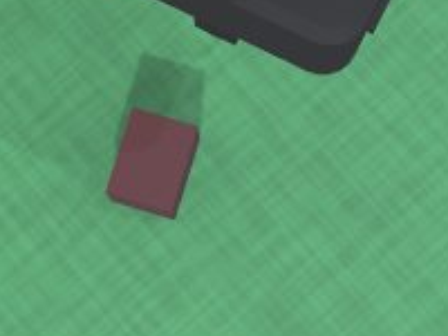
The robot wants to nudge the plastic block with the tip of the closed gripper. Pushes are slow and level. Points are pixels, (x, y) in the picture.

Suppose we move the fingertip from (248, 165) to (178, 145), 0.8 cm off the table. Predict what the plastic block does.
It slides, and turns counterclockwise by about 35° (seen from above).
